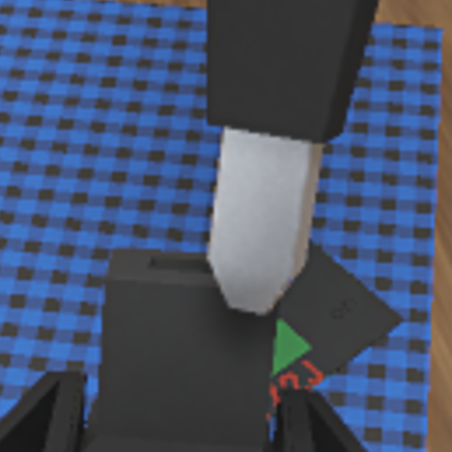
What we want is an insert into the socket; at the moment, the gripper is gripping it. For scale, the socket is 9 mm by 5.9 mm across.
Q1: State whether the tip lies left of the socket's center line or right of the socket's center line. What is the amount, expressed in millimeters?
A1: Right, 6 mm
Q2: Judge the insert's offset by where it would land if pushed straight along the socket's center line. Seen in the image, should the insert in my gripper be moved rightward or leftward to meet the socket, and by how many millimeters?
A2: Leftward, 6 mm
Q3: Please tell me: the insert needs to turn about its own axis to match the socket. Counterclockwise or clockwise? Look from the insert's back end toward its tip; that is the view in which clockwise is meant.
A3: Counterclockwise
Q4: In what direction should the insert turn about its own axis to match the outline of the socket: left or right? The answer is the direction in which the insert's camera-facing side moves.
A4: Right
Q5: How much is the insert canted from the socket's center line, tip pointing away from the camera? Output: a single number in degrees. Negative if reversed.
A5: 3.2
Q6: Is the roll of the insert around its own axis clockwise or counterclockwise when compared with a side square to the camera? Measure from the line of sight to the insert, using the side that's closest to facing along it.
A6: Clockwise
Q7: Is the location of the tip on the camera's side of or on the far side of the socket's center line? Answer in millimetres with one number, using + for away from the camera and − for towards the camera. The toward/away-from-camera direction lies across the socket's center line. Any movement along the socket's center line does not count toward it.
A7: -20
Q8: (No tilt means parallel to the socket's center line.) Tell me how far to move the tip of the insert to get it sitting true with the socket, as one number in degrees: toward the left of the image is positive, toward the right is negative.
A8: -2.3°
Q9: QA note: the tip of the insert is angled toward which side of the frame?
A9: Left
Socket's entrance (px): [192, 265]
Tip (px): [249, 307]
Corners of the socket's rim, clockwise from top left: [150, 256], [233, 262], [235, 274], [149, 268]
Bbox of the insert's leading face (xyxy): [227, 300, 271, 314]
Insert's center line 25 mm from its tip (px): [290, 22]
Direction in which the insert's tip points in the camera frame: [-0.10, 0.93, 0.35]
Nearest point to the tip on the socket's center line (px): [193, 257]
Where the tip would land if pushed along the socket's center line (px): [248, 317]
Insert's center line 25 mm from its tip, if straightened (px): [277, 20]
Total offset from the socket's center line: 21 mm
